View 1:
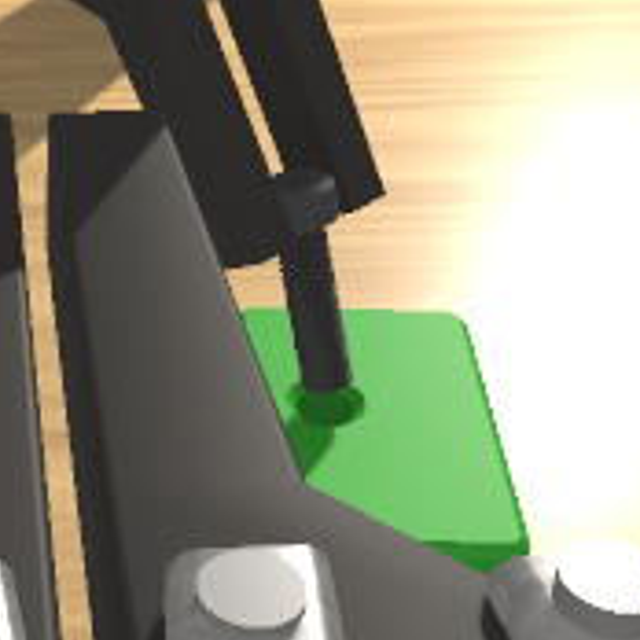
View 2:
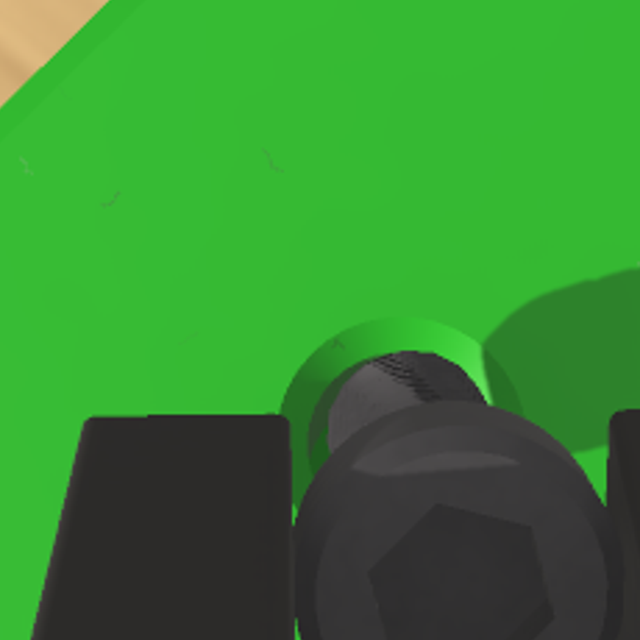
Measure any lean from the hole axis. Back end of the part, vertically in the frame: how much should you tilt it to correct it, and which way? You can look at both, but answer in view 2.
17°, up

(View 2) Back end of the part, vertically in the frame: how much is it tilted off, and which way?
17°, down

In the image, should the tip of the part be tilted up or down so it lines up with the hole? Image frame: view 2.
down
